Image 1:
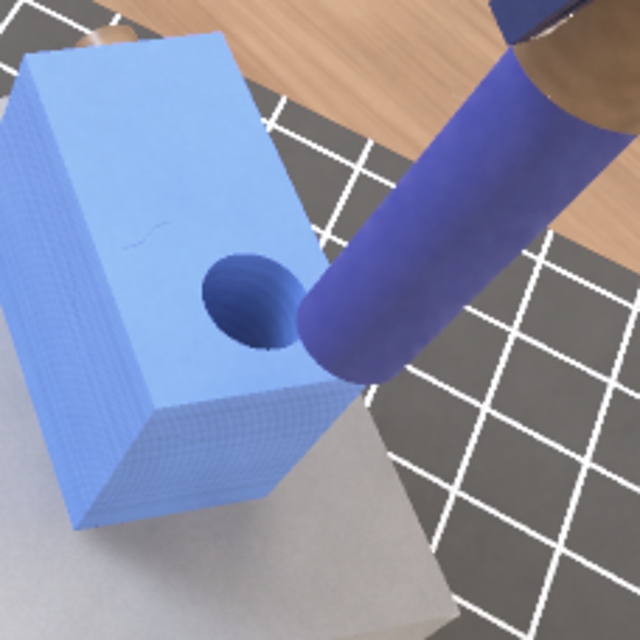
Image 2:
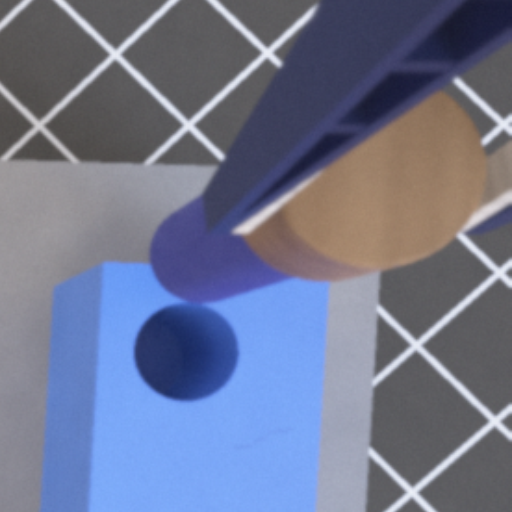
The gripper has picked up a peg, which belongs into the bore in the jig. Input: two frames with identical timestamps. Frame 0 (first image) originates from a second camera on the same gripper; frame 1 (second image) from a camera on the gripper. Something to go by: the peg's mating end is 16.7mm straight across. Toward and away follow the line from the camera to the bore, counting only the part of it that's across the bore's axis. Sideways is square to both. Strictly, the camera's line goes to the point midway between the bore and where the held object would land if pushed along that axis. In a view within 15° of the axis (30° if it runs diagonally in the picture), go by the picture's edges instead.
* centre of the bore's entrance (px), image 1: (256, 300)
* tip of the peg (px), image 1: (352, 333)
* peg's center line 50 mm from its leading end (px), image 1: (537, 129)
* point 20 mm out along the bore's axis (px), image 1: (302, 234)
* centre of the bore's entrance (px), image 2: (185, 351)
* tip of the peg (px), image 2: (202, 253)
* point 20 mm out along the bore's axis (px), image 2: (219, 347)
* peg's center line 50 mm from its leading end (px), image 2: (293, 211)
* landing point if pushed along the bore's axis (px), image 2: (175, 263)
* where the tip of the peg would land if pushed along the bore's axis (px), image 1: (308, 385)

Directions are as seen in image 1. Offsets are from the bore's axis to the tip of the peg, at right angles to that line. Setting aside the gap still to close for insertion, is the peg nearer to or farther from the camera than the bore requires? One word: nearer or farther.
nearer

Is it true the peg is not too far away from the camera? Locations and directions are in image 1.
Yes

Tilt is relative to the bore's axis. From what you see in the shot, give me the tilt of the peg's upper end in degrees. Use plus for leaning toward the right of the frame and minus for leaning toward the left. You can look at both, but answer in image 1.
2°

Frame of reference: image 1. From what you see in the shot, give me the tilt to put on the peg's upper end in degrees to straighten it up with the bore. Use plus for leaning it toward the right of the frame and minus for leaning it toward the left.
-2°

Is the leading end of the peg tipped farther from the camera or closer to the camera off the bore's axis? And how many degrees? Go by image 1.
closer, 2 degrees
